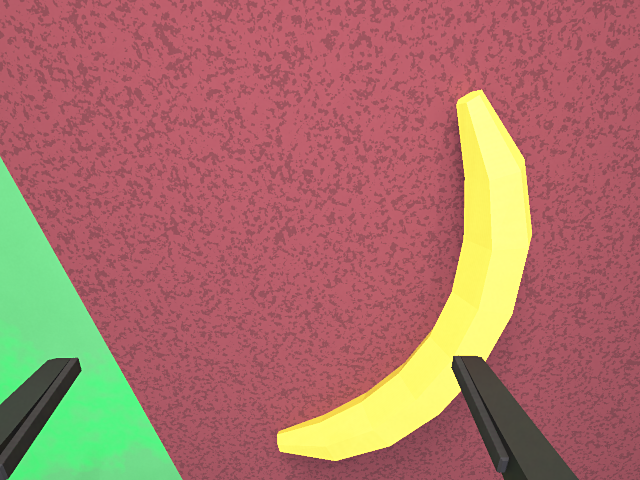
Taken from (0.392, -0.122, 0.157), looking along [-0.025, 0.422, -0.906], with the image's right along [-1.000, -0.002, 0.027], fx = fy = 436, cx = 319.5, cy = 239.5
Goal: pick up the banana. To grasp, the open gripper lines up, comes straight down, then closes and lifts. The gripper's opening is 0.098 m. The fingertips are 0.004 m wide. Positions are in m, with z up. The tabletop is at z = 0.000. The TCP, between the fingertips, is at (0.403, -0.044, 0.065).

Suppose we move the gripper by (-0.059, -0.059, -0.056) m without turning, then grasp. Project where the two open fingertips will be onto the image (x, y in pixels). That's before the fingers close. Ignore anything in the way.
(306, 100) and (602, 103)

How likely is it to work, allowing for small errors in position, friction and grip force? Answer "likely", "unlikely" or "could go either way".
unlikely

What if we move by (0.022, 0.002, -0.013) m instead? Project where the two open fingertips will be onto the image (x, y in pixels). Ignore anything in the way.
(26, 339) and (362, 337)

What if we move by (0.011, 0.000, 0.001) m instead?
(36, 366) and (411, 363)
